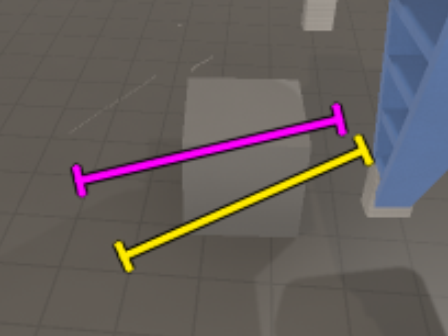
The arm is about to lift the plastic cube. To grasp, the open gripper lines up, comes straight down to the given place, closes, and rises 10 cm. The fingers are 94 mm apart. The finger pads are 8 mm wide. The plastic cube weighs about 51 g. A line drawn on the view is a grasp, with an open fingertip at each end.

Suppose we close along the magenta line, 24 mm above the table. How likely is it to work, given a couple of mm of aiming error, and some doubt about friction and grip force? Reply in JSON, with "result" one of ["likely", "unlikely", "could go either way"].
{"result": "likely"}
